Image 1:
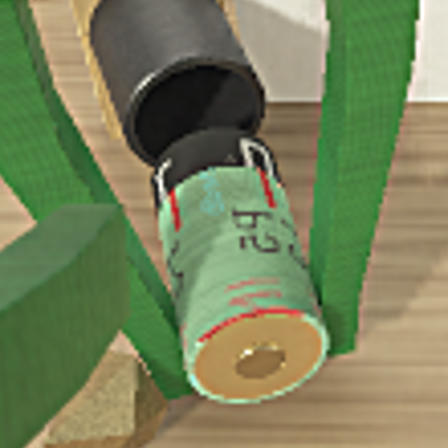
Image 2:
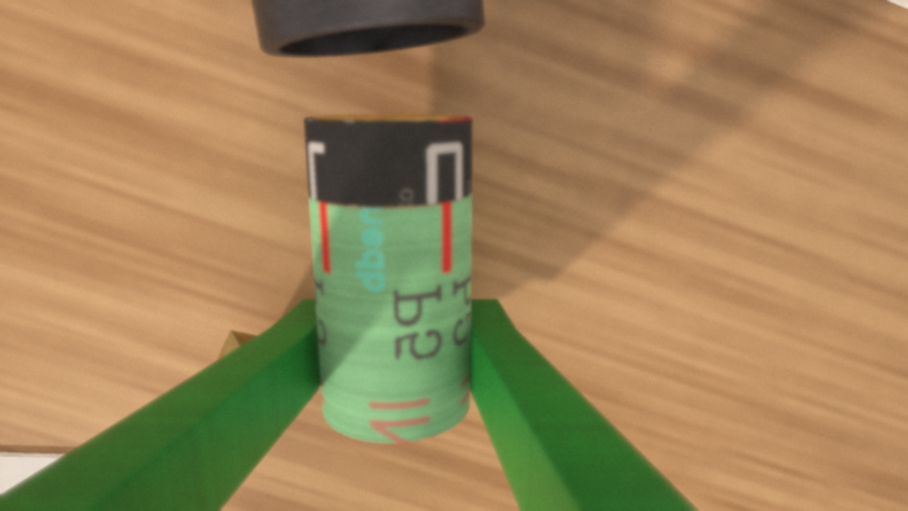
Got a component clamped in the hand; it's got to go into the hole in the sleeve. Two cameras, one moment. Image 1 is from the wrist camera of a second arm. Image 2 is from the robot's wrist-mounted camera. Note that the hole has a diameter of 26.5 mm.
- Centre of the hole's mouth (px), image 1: [196, 117]
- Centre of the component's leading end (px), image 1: [214, 173]
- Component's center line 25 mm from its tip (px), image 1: [234, 259]
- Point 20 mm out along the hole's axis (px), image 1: [223, 175]
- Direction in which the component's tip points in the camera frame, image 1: [-0.30, -0.64, 0.71]
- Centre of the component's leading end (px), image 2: [389, 116]
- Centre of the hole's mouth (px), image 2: [375, 41]
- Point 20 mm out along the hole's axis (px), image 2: [395, 184]
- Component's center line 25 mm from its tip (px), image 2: [393, 269]
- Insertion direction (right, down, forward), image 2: [-0.12, -0.96, -0.24]
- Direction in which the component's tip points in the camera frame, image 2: [0.00, -0.96, -0.27]
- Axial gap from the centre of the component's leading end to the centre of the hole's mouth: 10.2 mm
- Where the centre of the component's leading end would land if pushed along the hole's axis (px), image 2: [379, 47]
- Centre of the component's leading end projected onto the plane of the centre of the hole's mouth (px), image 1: [201, 144]
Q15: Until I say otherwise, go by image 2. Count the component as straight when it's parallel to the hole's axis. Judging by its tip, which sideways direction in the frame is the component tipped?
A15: Right
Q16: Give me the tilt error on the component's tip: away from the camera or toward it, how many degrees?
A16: Toward the camera, 2°
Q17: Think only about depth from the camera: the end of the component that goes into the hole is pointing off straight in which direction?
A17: Toward the camera
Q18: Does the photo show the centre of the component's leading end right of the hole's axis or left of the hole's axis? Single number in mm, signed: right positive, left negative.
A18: 0.5
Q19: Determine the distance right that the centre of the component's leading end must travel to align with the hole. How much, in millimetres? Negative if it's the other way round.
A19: -0.5
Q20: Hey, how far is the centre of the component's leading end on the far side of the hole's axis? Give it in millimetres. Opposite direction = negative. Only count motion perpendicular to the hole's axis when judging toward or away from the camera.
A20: 7.8
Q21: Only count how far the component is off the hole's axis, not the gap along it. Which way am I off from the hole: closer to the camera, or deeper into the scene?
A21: Deeper into the scene.
